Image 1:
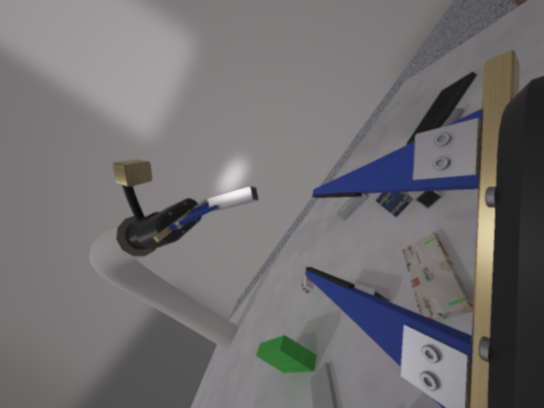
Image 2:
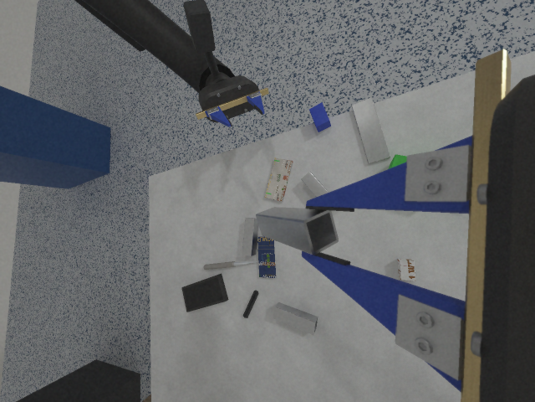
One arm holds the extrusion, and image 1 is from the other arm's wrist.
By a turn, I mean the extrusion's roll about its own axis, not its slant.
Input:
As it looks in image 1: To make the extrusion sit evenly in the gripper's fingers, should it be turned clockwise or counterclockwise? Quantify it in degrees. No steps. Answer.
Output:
24.7 degrees counterclockwise
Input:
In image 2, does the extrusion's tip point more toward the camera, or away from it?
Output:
away
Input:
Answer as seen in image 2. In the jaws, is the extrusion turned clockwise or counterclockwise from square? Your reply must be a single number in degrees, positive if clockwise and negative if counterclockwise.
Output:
-24.7
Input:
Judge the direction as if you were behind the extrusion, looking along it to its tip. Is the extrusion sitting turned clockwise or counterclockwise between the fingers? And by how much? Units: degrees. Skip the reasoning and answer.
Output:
24.7 degrees counterclockwise
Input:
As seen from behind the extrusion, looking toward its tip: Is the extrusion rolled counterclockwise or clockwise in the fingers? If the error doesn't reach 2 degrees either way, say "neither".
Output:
counterclockwise
